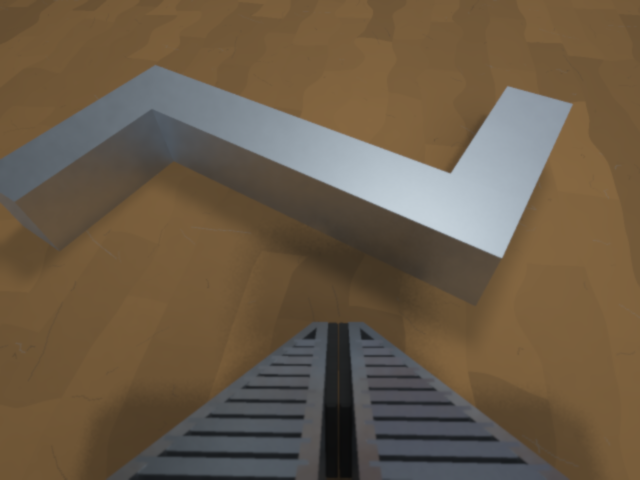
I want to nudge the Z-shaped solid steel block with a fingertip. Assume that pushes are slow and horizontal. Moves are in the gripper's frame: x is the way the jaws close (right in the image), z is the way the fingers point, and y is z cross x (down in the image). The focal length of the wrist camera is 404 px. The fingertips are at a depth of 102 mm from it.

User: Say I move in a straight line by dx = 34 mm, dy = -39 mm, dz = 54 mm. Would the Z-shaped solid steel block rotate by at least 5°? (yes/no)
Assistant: yes

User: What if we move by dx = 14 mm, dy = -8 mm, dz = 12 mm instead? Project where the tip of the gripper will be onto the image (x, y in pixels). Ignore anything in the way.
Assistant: (389, 301)
